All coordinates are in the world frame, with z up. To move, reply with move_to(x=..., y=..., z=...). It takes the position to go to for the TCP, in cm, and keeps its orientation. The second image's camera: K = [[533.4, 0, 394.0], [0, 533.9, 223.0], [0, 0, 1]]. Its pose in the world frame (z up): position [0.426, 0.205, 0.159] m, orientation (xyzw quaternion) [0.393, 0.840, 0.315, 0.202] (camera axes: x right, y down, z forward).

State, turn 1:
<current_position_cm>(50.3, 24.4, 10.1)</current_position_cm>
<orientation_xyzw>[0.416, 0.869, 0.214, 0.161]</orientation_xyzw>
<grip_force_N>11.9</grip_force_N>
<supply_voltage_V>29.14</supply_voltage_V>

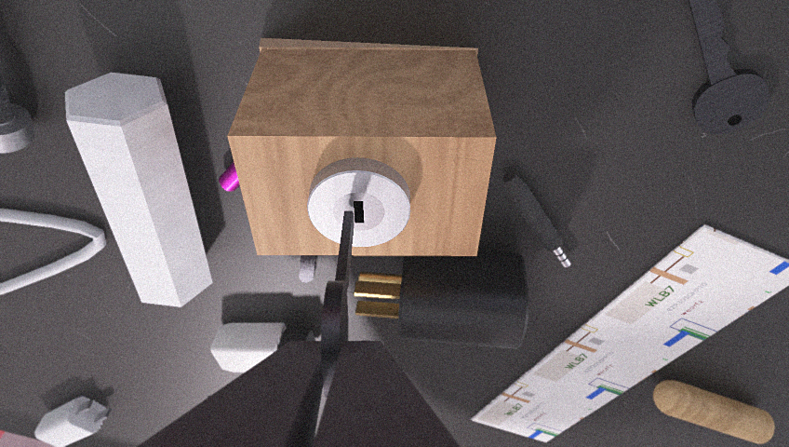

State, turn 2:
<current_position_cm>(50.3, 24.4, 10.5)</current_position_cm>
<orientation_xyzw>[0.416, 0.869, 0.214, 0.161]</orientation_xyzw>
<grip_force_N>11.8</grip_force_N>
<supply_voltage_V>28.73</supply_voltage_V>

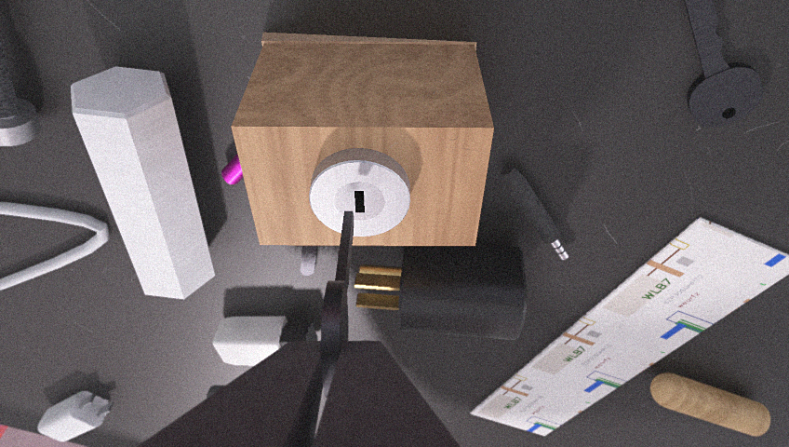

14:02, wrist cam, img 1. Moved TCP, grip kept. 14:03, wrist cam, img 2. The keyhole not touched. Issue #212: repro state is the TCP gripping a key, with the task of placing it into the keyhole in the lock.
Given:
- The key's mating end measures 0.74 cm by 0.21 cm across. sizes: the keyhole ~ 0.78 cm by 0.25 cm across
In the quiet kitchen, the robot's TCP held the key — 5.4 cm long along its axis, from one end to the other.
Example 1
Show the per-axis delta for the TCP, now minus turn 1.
(0.0, 0.0, 0.4)
